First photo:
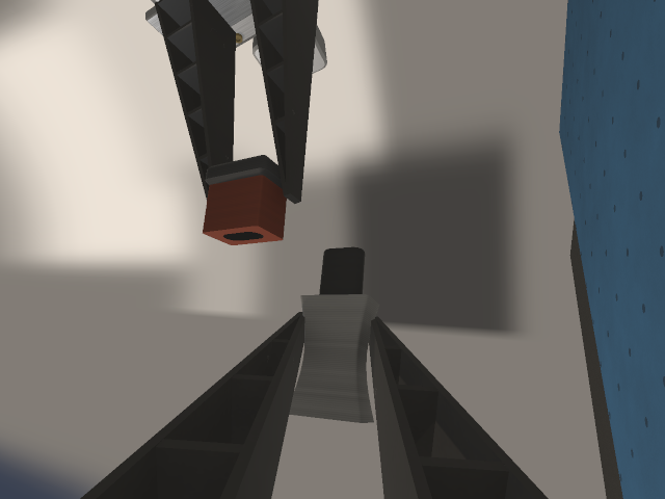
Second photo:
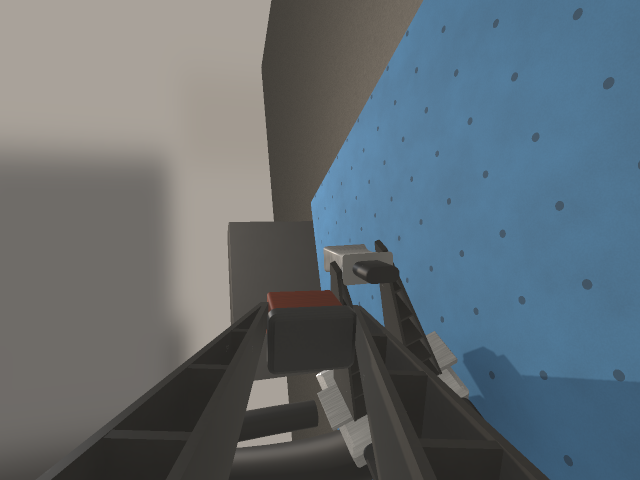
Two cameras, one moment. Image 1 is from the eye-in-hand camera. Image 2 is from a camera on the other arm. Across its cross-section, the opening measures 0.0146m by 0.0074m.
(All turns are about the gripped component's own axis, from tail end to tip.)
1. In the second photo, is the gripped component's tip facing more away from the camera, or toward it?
toward
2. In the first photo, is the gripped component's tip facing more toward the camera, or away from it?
away
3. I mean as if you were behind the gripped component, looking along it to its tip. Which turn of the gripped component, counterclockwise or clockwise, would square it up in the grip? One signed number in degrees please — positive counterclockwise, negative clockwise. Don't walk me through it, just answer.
-22
